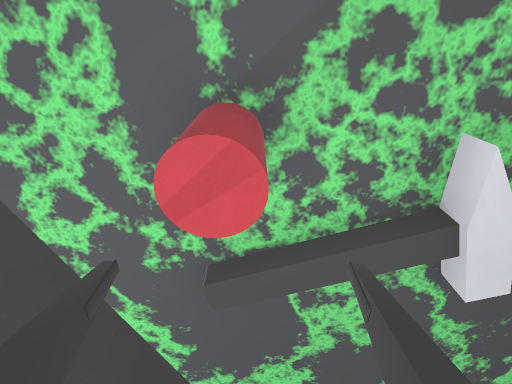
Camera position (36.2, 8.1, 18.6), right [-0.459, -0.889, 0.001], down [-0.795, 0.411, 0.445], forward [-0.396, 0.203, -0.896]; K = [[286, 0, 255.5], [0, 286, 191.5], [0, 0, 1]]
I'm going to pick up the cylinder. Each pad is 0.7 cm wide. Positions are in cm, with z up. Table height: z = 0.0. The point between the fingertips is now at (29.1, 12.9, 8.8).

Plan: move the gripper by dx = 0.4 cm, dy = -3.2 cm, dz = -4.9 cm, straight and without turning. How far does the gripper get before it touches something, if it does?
About 4.4 cm
